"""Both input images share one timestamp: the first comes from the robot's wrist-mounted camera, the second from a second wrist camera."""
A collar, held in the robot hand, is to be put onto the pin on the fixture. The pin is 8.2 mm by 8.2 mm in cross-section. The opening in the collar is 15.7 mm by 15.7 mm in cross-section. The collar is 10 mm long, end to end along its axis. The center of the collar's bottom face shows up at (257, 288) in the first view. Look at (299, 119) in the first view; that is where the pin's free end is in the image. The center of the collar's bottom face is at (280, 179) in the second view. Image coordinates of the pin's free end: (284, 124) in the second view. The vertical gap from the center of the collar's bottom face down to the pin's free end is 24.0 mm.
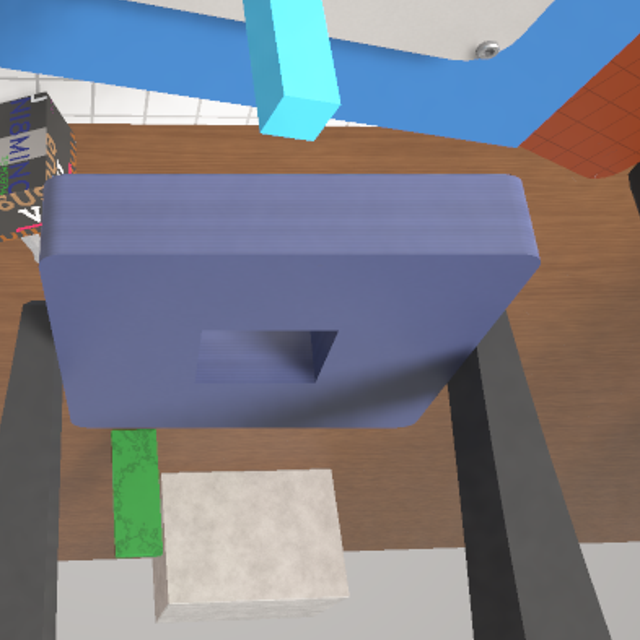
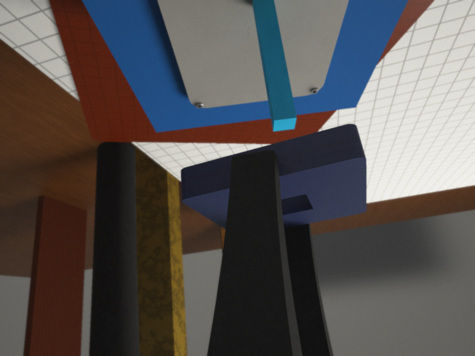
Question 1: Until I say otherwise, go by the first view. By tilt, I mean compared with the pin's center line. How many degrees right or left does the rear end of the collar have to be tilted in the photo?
2° right.
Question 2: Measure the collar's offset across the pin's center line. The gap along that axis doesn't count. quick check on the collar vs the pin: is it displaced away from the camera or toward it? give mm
away from the camera, 2 mm
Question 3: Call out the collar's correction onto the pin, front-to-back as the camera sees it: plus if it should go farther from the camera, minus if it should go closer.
-2 mm
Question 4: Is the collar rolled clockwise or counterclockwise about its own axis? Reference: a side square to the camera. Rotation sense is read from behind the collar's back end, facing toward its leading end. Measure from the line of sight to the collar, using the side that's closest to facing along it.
Clockwise
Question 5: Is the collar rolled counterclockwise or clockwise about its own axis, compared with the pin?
Counterclockwise
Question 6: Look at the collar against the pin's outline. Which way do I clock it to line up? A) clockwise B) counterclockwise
A
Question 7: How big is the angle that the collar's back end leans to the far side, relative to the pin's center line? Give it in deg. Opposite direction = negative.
-1
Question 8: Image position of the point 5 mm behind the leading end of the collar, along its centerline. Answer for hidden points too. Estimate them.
(259, 323)
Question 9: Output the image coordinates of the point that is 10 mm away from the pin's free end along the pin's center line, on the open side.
(309, 179)
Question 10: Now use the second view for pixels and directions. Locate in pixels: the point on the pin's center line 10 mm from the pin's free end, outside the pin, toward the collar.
(288, 148)
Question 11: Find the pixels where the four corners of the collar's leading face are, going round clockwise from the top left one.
(177, 168), (356, 120), (360, 187), (235, 214)
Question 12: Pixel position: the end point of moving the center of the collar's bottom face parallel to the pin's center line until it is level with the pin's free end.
(270, 117)
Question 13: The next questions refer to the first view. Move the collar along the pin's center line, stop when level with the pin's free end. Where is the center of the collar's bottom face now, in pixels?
(239, 136)
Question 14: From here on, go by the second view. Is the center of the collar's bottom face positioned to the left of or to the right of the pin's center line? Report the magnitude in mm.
Left, 4 mm
